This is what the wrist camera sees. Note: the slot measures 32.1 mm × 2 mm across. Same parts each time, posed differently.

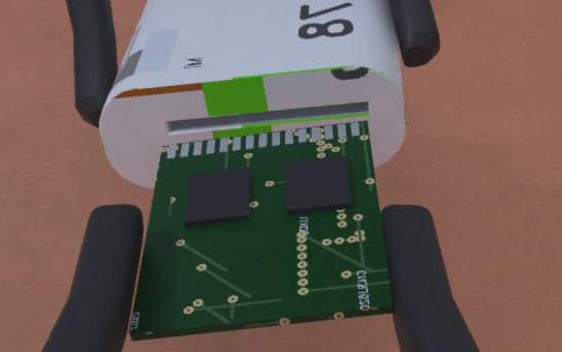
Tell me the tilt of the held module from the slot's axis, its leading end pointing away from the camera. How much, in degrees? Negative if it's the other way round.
-1
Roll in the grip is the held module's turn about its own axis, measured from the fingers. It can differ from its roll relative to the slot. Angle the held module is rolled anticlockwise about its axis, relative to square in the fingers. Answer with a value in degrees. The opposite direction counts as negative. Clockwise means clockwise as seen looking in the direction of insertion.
9
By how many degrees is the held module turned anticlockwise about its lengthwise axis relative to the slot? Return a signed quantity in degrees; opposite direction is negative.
0
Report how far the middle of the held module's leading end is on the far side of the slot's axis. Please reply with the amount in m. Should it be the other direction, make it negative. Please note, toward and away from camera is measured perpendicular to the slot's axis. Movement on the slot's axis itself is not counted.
-0.0001
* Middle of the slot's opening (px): (267, 118)

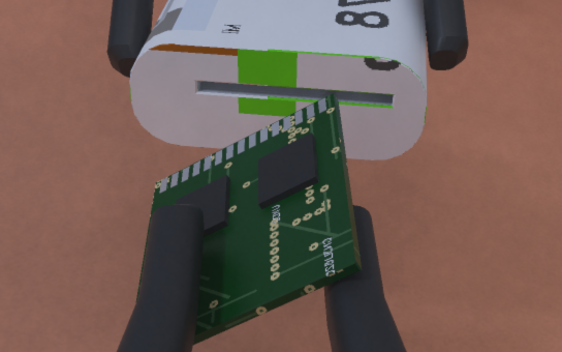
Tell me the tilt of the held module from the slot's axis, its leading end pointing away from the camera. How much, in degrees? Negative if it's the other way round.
2
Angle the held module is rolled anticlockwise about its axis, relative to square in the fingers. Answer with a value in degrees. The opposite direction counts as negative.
31
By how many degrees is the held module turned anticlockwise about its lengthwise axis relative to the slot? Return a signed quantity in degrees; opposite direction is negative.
31
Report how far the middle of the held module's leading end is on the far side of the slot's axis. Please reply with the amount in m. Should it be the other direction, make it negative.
0.0031
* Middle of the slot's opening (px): (294, 94)

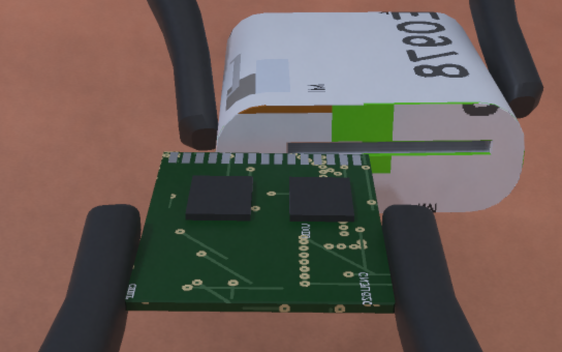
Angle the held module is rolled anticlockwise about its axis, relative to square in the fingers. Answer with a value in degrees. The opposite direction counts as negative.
0
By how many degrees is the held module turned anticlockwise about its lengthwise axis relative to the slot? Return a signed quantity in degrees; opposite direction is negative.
-1
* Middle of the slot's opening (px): (389, 148)

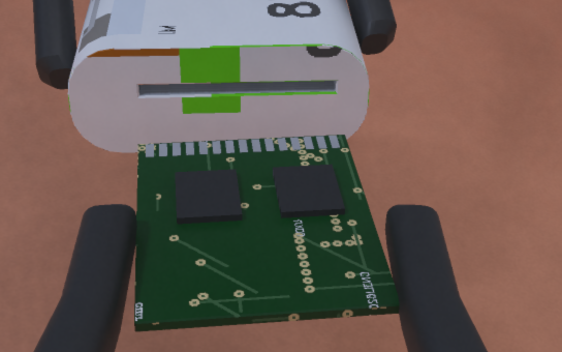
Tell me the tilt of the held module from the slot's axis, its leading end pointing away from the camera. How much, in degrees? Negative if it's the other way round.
0
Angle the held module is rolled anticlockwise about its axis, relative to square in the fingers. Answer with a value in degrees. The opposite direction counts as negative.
0
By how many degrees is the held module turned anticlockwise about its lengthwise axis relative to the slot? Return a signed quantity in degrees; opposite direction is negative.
0
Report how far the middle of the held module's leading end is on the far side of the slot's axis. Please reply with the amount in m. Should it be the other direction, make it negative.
0.0027
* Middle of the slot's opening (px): (238, 89)
